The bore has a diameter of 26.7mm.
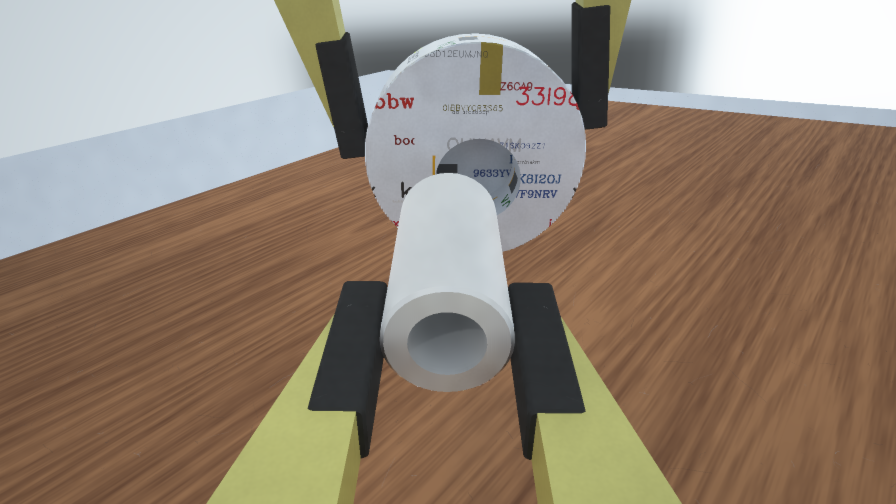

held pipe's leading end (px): (448, 217)
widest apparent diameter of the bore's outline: 86 px
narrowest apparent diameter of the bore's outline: 80 px
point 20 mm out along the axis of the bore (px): (483, 205)
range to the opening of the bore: 17.8 cm
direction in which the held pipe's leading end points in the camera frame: [0.01, -0.51, 0.86]
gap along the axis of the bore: 29.6 mm
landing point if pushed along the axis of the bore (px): (446, 179)
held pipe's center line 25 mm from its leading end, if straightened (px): (451, 262)
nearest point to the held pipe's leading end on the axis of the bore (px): (486, 219)
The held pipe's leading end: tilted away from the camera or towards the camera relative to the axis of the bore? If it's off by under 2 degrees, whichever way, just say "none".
towards
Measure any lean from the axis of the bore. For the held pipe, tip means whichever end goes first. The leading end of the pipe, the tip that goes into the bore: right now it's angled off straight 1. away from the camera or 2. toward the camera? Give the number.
2
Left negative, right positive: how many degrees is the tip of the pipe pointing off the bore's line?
2.2°
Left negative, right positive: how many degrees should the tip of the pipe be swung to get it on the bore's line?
-2.2°
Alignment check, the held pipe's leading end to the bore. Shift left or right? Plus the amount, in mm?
9.7 mm right
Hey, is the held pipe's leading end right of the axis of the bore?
no
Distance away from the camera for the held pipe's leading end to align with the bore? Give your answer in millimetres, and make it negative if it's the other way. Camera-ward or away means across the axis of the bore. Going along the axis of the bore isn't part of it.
2.0
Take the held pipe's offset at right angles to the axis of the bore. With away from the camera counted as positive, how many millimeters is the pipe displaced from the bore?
-2.0 mm
